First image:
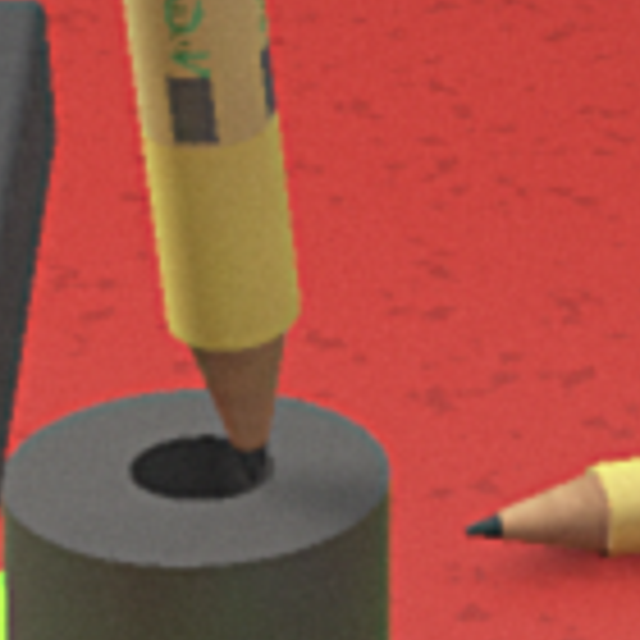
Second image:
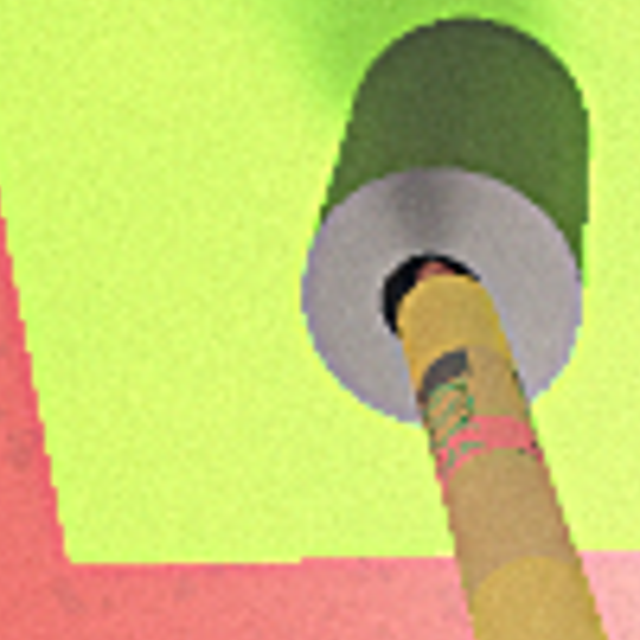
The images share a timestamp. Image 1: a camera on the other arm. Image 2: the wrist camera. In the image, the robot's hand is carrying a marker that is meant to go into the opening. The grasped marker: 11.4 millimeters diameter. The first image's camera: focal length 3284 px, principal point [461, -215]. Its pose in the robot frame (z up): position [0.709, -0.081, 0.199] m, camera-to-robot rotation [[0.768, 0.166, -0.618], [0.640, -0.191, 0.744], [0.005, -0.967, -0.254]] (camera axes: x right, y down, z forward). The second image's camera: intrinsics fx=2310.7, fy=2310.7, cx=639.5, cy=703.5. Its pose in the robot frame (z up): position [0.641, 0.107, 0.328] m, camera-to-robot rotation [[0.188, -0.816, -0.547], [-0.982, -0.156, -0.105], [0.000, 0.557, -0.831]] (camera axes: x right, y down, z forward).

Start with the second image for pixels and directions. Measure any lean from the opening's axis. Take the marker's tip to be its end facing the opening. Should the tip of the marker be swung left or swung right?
It should be swung right.
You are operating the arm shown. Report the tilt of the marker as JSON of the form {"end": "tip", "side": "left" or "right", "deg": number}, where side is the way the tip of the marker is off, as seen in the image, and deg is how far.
{"end": "tip", "side": "left", "deg": 10}
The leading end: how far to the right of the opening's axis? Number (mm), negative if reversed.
-1
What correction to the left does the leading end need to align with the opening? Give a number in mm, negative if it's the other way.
-1
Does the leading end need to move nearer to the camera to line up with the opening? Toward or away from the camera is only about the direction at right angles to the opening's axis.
no
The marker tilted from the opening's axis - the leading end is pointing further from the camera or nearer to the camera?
further
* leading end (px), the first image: [255, 478]
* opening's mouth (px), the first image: [202, 467]
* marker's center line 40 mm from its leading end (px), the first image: [204, 83]
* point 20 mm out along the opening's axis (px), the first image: [199, 258]
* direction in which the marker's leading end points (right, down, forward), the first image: [0.08, 0.91, 0.41]
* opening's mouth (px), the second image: [433, 303]
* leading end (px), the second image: [430, 262]
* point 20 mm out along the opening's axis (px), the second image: [420, 375]
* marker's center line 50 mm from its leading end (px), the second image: [485, 448]
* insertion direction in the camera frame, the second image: [0.00, -0.56, 0.83]
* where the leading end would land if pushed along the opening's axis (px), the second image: [430, 261]
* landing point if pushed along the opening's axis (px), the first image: [255, 481]
